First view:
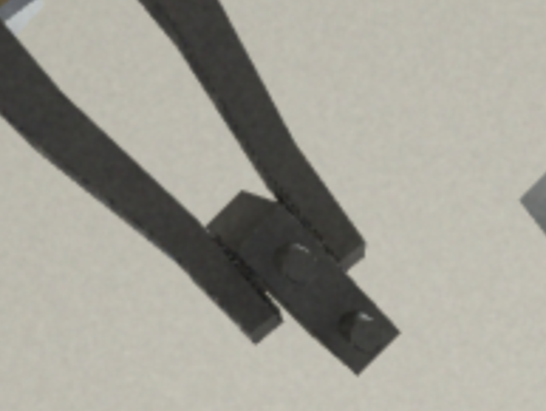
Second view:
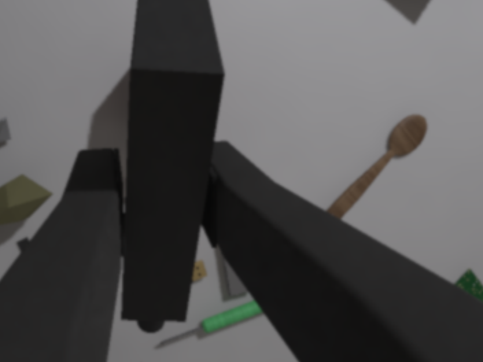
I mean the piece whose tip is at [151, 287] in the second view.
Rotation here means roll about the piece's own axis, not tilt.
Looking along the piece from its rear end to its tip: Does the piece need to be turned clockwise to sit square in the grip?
no
